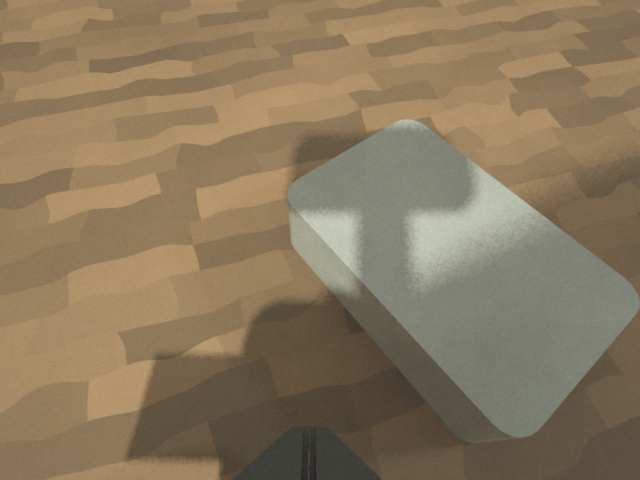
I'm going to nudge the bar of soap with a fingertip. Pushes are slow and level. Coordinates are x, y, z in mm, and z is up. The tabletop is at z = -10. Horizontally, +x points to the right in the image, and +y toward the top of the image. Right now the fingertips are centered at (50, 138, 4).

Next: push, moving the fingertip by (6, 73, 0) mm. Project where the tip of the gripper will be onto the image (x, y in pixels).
(330, 197)

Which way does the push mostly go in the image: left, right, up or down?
up

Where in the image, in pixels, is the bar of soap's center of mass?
(437, 261)

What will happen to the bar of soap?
It slides, and turns clockwise by about 20° (seen from above).
